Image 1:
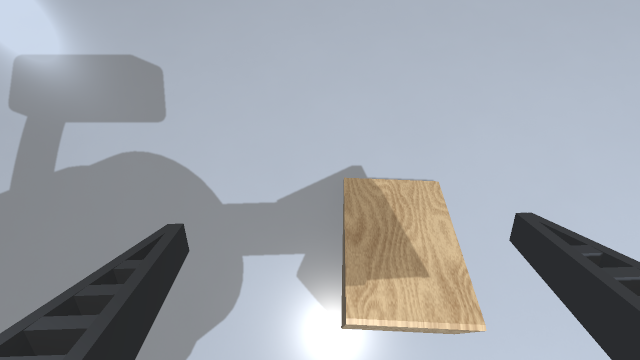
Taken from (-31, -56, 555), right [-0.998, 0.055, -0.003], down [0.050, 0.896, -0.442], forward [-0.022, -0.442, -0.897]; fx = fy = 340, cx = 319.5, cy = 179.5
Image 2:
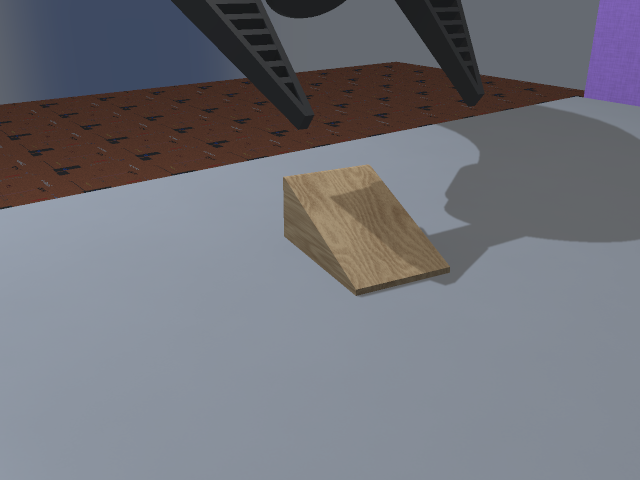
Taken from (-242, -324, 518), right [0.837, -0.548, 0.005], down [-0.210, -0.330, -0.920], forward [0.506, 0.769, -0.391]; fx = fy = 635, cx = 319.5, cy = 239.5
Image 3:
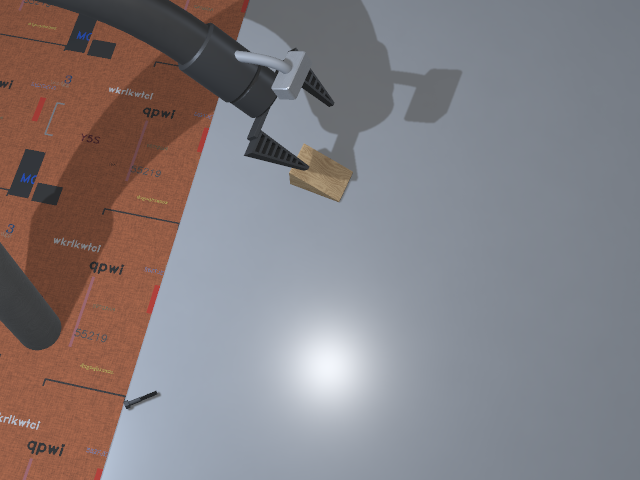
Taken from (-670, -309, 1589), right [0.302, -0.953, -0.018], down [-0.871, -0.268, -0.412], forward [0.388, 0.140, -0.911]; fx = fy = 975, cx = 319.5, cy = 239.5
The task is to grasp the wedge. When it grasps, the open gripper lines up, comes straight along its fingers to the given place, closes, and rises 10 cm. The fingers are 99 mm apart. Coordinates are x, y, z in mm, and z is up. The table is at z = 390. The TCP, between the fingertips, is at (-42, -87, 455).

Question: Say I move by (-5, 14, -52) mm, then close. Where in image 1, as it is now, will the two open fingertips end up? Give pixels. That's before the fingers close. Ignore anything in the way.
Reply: (239, 304) and (472, 296)

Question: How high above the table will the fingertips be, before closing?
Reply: 13 mm

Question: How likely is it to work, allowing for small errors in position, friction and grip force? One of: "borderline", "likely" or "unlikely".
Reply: likely

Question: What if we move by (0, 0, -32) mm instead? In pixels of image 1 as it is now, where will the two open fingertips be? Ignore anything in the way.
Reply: (216, 261) and (470, 253)

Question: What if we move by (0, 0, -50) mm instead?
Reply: (227, 271) and (454, 263)

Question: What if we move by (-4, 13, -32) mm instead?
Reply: (223, 296) and (489, 286)

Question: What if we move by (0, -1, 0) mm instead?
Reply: (188, 234) and (512, 223)
